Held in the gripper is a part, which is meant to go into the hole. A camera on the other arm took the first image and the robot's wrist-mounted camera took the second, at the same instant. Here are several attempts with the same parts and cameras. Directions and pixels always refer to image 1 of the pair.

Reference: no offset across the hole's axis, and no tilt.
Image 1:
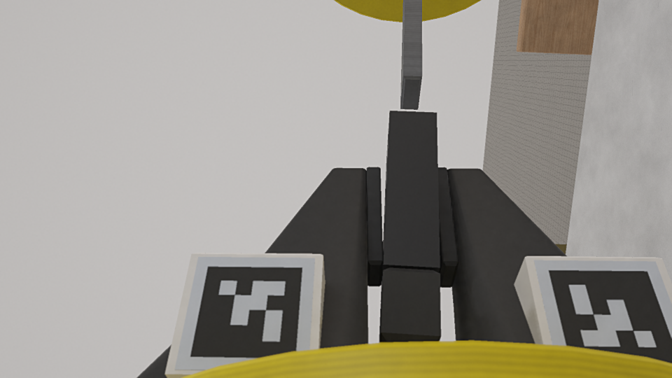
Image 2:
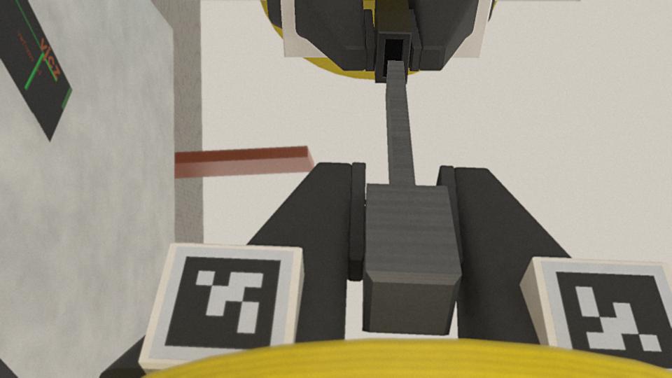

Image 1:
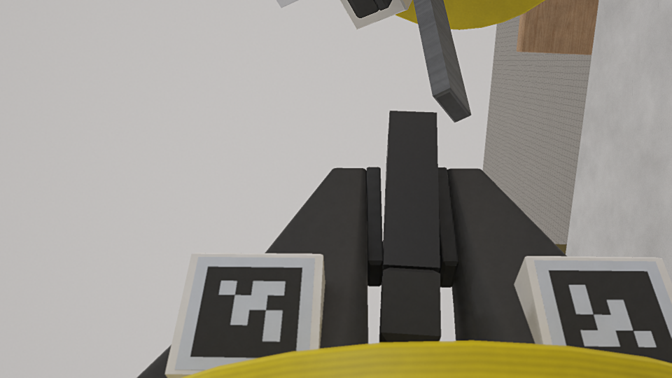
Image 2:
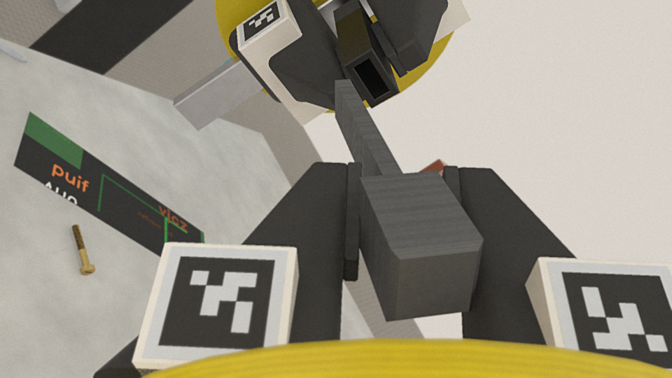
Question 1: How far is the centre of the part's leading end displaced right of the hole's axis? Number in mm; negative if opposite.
7.5

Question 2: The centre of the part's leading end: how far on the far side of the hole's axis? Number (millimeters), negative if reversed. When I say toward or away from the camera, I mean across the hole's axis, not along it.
-1.4

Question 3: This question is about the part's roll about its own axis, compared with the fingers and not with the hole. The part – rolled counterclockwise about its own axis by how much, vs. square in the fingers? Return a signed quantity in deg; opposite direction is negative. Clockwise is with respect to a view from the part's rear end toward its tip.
0.8

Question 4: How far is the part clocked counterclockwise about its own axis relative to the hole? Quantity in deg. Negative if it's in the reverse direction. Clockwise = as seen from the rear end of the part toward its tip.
-32.6

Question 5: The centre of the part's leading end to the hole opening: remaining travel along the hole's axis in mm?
4.8 mm

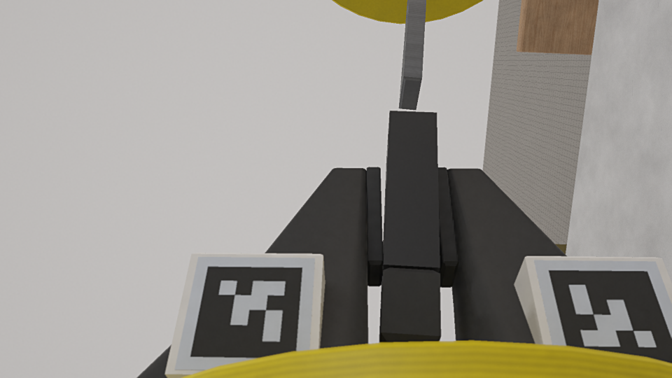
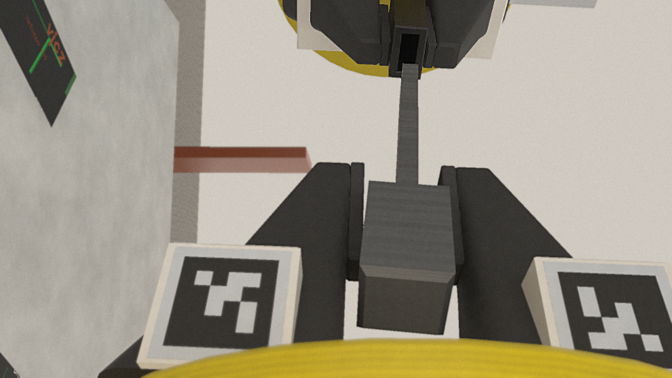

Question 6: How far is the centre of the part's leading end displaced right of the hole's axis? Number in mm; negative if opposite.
-0.2

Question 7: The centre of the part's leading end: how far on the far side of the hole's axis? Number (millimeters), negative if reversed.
1.6

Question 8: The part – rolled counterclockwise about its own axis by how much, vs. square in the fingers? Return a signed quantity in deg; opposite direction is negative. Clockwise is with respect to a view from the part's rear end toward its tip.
0.0

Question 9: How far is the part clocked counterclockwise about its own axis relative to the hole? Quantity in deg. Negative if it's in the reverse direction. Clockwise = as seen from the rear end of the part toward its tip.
2.4

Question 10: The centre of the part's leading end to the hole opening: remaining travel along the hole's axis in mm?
10.9 mm
